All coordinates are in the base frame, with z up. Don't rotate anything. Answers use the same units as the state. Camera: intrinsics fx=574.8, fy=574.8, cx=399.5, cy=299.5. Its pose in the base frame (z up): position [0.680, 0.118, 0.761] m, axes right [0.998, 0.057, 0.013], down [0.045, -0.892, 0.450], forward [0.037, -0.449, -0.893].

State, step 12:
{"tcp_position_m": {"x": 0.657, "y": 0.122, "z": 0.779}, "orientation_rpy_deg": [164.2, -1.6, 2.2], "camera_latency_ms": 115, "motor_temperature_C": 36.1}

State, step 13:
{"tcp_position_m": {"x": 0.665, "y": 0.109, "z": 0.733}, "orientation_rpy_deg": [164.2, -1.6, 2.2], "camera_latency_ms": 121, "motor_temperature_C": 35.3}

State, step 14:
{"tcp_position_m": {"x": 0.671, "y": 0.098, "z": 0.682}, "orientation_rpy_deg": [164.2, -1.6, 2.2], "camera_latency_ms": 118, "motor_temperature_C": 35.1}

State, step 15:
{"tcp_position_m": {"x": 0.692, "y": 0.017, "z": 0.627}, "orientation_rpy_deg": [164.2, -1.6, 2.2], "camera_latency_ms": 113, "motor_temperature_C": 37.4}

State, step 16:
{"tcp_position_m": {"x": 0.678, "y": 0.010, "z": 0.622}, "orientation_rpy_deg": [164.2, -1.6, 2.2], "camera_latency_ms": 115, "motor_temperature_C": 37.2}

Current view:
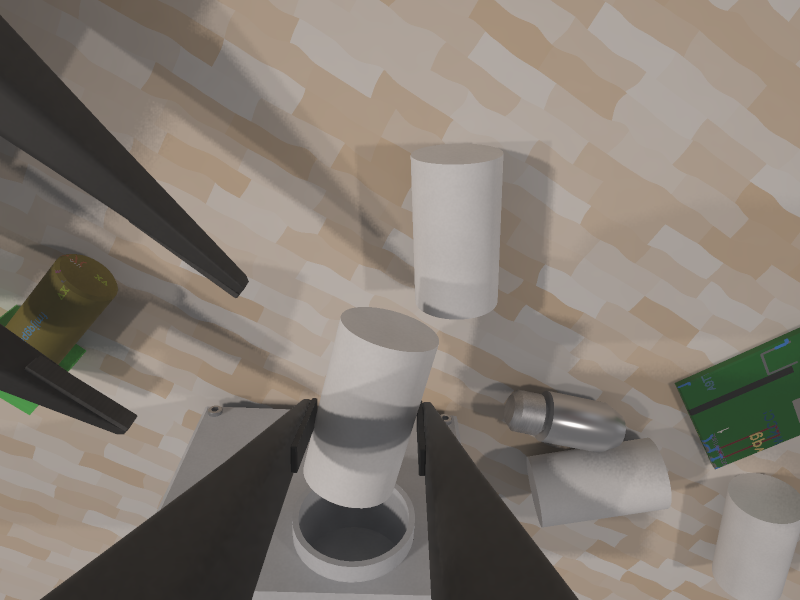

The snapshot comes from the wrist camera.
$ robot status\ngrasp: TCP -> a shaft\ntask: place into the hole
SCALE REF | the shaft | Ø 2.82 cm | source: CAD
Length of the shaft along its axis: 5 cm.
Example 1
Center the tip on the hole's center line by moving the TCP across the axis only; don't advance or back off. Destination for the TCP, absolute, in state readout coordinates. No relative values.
{"x": 0.680, "y": 0.010, "z": 0.628}
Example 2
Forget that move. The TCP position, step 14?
{"x": 0.671, "y": 0.098, "z": 0.682}
